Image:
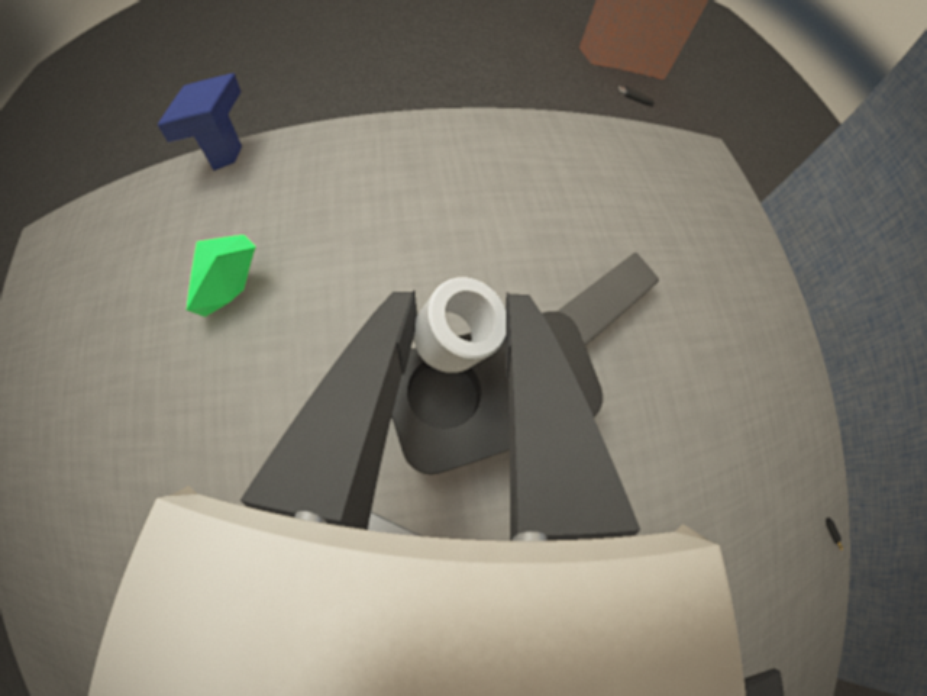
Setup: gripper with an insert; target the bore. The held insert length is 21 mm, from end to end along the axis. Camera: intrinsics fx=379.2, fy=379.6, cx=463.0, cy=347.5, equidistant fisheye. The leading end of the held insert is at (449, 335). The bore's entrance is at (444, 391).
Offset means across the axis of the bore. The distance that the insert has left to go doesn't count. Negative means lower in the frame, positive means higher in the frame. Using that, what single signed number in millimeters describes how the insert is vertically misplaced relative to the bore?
+18.3 mm
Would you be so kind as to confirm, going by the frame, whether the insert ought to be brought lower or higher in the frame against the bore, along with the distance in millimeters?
Lower, 18.3 mm
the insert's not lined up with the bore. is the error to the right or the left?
to the right
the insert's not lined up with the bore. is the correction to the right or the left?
to the left
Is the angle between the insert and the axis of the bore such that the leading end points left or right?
left
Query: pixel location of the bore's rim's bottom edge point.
(443, 428)
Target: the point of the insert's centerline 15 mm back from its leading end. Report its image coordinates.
(464, 321)
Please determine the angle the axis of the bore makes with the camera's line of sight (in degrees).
12
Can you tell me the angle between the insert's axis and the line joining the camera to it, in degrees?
27
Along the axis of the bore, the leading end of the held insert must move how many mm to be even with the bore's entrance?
Can't tell exactly when looking along the axis: probably 2 to 17 mm. A look from the side would settle it.
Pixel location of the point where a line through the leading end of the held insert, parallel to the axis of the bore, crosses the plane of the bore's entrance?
(447, 346)
